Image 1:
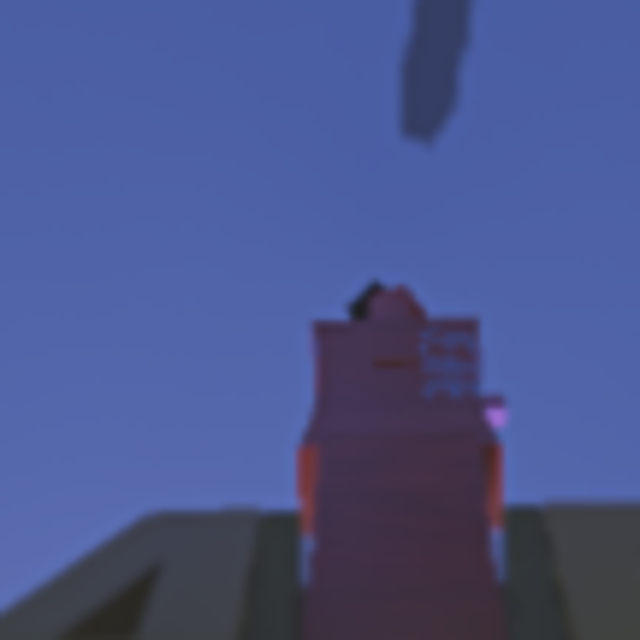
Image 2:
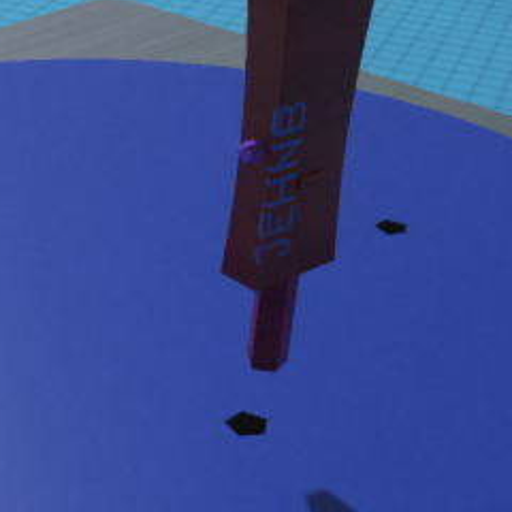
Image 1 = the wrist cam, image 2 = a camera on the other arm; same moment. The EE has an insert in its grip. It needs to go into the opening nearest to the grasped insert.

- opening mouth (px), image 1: [378, 313]
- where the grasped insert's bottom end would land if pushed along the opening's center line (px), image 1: [394, 278]
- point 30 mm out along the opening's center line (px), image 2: [281, 138]
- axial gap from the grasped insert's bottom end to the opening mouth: 9.2 mm
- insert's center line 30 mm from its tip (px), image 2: [307, 37]

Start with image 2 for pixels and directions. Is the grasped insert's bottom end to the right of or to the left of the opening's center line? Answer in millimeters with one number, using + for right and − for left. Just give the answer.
1.1

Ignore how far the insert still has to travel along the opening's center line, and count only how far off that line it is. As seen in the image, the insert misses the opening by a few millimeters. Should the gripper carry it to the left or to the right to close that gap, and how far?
To the left, 1.1 mm
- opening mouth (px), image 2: [247, 424]

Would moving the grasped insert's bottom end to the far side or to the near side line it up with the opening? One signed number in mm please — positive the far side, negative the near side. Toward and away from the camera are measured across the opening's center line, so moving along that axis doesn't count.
2.6

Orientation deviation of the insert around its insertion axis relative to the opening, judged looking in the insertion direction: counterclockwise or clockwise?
clockwise
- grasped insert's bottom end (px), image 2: [265, 362]
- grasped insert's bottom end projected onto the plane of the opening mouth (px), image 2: [256, 439]
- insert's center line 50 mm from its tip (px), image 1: [403, 607]
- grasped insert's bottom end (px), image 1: [395, 312]
